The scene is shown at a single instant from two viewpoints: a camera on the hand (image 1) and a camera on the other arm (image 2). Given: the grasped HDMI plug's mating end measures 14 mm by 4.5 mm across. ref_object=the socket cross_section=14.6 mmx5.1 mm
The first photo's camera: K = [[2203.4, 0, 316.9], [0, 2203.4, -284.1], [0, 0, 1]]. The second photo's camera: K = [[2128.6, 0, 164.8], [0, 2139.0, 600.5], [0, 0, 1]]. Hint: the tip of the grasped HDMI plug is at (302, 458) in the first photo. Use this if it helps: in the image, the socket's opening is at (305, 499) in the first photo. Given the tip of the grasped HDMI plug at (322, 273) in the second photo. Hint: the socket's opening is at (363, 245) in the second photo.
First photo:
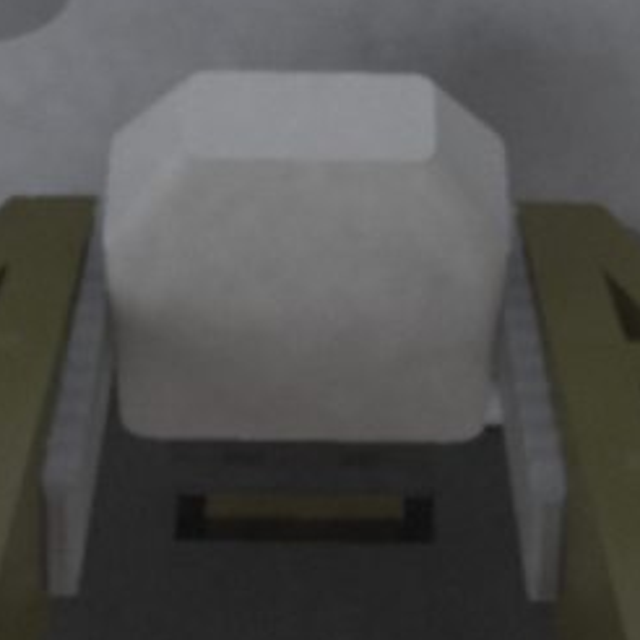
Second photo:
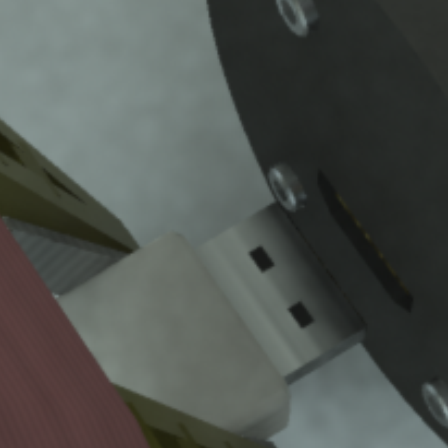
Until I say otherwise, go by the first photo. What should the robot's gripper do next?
It's lined up and straight, so slide it straight in.
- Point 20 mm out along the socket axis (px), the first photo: (309, 310)
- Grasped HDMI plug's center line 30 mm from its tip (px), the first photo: (308, 138)
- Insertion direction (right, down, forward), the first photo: [-0.01, 0.72, 0.69]
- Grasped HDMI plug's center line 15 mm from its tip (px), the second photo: (175, 361)
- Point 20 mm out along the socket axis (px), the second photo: (169, 361)
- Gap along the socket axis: 4 mm
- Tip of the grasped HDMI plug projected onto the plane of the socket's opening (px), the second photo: (364, 247)
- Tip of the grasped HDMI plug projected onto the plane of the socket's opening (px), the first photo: (301, 496)
